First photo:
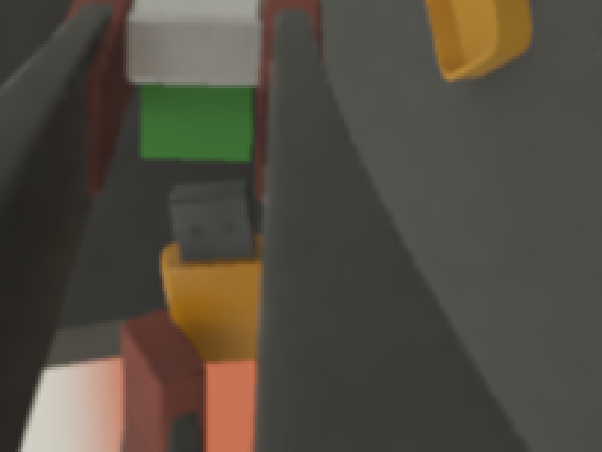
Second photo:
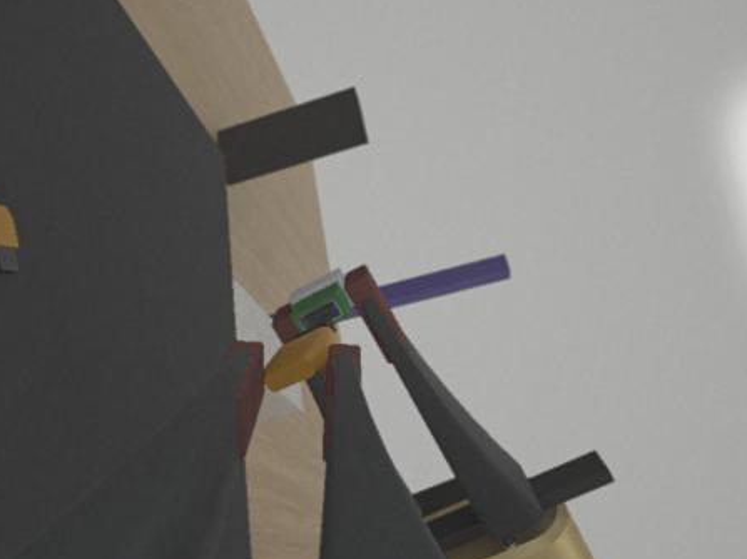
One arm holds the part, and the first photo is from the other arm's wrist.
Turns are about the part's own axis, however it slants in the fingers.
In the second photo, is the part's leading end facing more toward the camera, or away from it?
away

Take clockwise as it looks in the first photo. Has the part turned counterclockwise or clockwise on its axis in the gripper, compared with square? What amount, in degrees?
30° clockwise

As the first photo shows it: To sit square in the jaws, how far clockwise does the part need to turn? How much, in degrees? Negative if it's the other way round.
-30

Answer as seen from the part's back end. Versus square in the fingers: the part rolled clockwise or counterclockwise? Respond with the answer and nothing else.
counterclockwise
